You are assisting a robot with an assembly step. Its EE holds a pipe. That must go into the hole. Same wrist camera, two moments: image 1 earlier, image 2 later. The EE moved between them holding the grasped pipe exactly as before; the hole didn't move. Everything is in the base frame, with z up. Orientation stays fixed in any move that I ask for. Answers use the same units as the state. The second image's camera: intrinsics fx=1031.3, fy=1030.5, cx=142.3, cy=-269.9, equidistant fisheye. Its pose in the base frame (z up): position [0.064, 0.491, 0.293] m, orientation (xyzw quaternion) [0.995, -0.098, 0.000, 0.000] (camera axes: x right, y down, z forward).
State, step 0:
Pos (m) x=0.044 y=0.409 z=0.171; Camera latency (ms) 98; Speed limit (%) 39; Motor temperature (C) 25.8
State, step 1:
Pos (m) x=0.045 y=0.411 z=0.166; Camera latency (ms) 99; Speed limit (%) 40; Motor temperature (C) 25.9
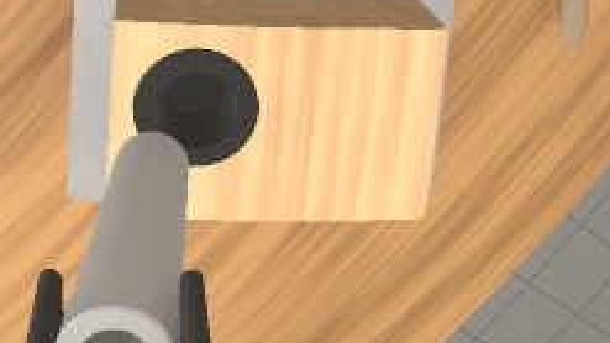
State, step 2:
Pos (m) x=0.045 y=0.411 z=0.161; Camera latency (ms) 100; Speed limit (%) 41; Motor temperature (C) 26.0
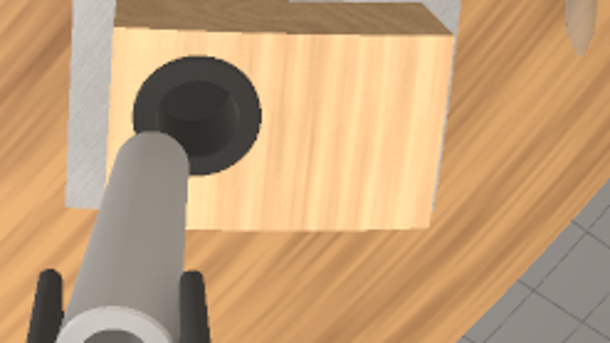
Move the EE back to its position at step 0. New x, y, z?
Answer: x=0.044 y=0.409 z=0.171
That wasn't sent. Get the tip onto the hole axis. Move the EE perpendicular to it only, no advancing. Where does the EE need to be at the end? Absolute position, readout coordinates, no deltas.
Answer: x=0.057 y=0.418 z=0.161
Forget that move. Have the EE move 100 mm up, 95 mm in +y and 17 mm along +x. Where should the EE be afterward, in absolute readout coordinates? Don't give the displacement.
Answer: x=0.062 y=0.506 z=0.261
